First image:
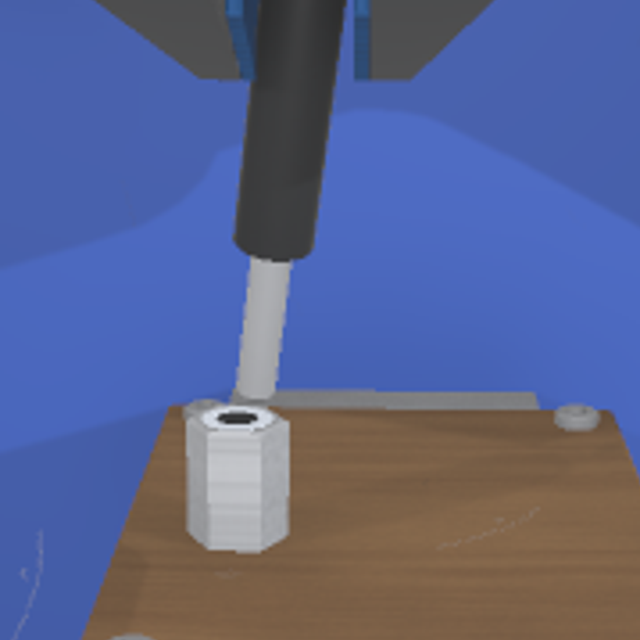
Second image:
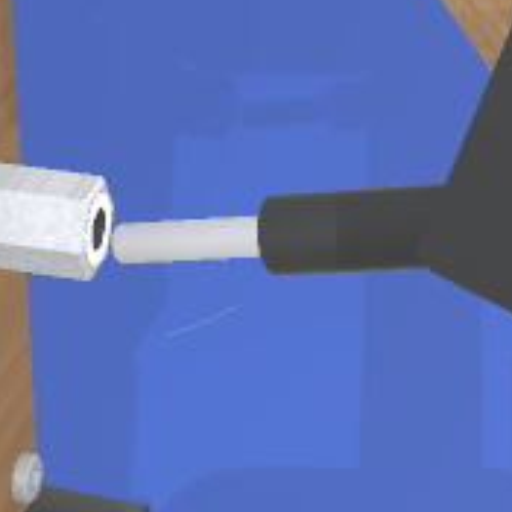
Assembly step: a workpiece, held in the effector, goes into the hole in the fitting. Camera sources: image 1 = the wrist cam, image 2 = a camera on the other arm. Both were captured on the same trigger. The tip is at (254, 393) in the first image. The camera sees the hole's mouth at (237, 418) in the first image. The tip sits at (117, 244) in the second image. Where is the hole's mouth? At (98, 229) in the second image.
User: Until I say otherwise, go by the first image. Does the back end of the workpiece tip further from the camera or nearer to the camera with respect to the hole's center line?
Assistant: nearer
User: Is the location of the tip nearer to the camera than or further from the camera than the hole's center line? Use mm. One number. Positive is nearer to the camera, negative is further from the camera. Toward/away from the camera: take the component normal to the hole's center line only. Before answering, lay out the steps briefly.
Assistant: The first image: tip at (254, 393), hole at (237, 418)
The second image: tip at (117, 244), hole at (98, 229)
Let g be the gap along the axis, d the offset away from the first image's camera, and s the offset to the right in the first image
s ≈ 1.8 mm
In the first image it looks 2.5 mm out along the axis: 0.95 g + 0.32 d = 2.5
In the second image it looks 1.2 mm across the axis (down is positive): 0.82 d + 0.58 s = 1.2
Solving: g = 2.6 mm, d = 0.2 mm
Answer: -0.2
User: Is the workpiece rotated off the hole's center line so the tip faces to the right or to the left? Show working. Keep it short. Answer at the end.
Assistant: Tip at (254, 393)
30 mm back along its center line: (286, 130)
If it were straight, that would be at (254, 104)
The difference has a component of 31.1 px to the right
At about 10.29 px/mm, that's 31.1 / 10.29 = 3.0 mm
Its back end leans asin(3.0 / 30) = 6° that way, so its tip points to the left
Answer: left
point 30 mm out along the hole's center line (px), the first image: (236, 130)
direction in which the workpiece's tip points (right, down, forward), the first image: [-0.11, 0.89, 0.43]
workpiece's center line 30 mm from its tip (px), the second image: (387, 228)
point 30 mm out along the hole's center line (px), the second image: (386, 268)
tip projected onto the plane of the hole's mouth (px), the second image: (92, 240)
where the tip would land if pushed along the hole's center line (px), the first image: (255, 417)
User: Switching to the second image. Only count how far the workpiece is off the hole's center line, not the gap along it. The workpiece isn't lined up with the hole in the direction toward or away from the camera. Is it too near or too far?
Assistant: Too near
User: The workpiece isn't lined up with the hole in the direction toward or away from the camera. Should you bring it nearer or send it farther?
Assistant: Farther
